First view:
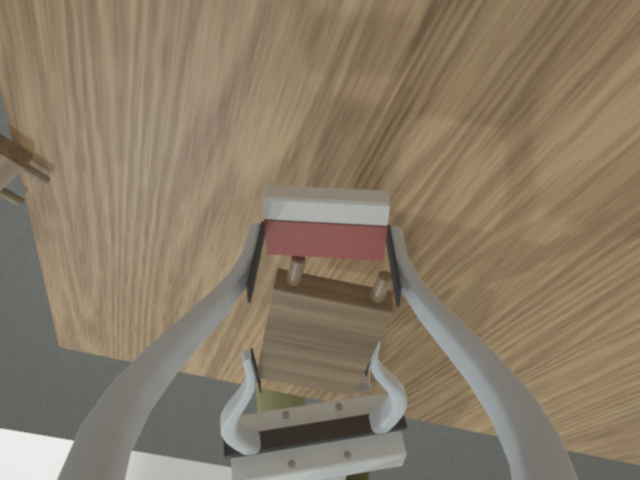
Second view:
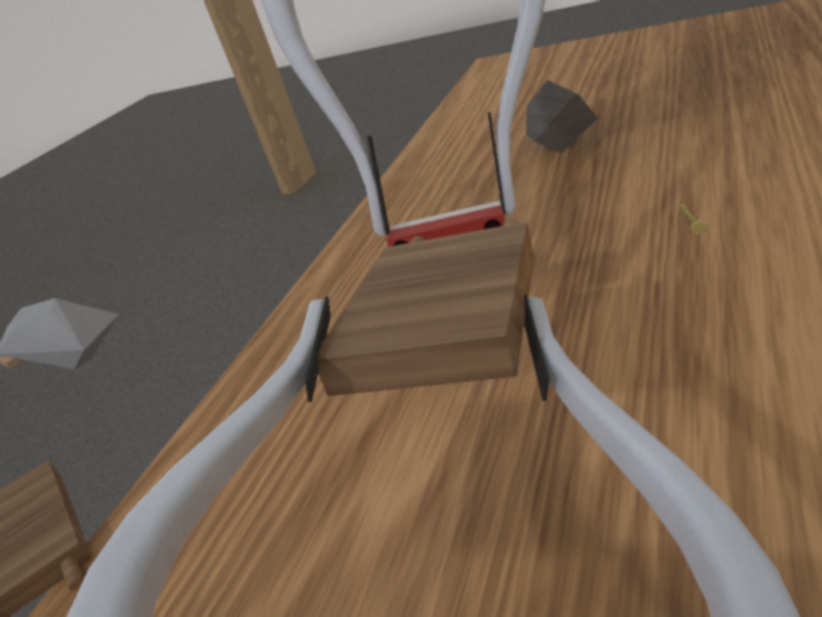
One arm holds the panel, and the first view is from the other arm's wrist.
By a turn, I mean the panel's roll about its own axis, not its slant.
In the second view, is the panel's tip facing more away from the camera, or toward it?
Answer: away
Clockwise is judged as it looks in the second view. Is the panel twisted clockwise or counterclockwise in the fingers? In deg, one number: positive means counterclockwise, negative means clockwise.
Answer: 15
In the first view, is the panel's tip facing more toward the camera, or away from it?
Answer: toward
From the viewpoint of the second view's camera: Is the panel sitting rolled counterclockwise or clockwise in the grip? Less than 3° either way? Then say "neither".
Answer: counterclockwise
